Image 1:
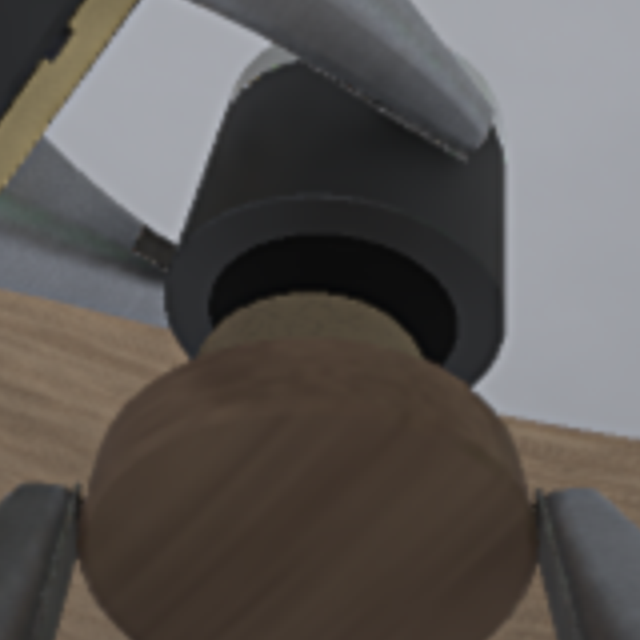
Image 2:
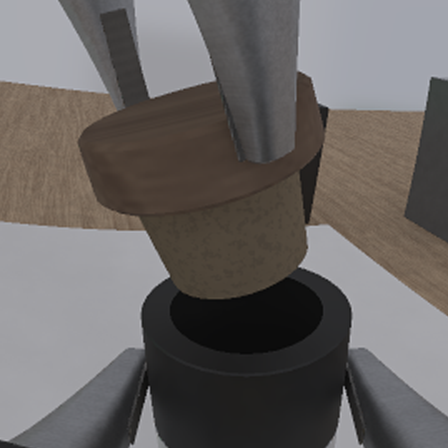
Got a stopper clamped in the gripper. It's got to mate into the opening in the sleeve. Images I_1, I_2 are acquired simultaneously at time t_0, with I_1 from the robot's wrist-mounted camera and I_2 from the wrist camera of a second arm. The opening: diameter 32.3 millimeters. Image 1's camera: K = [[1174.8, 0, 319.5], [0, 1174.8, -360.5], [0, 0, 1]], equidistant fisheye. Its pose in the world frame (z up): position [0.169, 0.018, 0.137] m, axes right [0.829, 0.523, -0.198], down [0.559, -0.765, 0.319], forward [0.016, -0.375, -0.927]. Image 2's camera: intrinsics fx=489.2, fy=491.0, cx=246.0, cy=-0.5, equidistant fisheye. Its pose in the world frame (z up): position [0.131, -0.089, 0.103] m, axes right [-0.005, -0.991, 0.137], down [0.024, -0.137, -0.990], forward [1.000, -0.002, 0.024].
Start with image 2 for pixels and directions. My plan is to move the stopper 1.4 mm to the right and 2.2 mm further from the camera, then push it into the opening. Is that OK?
Not yet. Swing the stopper's tail end 15° to the right, pivoting on its leading end. Then make that move, and guide it straight in.
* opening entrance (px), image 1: [332, 324]
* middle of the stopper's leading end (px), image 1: [309, 387]
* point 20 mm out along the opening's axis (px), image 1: [311, 438]
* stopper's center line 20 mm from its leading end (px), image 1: [308, 491]
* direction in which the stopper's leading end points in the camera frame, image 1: [0.00, 0.01, 1.00]
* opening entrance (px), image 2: [246, 307]
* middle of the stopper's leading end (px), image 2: [239, 258]
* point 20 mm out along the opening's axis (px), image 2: [246, 226]
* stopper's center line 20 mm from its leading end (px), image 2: [211, 169]
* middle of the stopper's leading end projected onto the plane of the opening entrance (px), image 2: [239, 313]
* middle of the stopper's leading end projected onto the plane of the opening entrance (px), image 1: [323, 310]

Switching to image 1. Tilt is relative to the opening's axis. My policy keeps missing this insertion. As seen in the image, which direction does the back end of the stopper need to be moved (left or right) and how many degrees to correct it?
Left, 6 degrees

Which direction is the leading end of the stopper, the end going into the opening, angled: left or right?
left
